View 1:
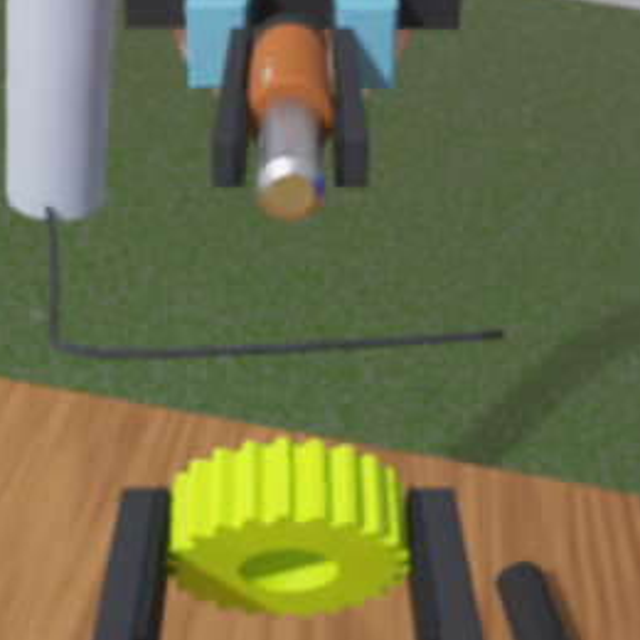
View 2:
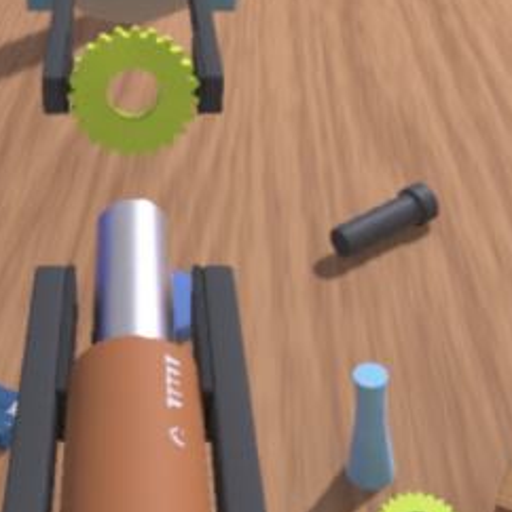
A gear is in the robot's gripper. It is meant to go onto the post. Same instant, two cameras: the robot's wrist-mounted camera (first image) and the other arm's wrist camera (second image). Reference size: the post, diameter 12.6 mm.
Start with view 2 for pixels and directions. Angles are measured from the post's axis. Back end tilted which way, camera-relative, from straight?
Away from the camera.
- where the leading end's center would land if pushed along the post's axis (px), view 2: (136, 282)
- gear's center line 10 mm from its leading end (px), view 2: (132, 89)
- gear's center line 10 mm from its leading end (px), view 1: (287, 566)
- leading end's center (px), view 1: (286, 499)
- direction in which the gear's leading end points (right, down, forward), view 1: [-0.02, -0.81, 0.58]
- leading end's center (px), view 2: (133, 95)
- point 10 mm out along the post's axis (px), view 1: (291, 218)
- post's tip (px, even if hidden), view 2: (132, 221)
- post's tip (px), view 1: (291, 194)
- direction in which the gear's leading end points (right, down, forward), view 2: [0.02, 0.21, -0.98]
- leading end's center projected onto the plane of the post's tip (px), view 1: (287, 260)
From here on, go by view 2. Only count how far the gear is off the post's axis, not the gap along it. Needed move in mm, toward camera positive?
14 mm
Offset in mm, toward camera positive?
-14 mm
